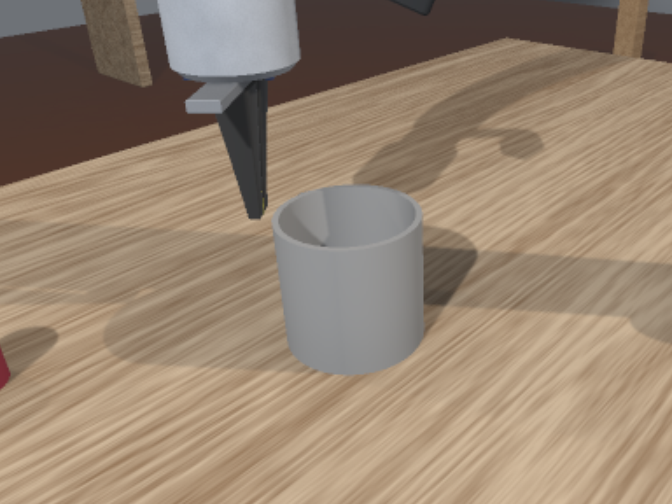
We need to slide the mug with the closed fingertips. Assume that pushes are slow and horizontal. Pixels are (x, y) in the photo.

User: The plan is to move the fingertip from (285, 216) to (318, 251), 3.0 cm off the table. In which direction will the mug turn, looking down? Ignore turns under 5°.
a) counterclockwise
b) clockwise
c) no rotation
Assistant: c
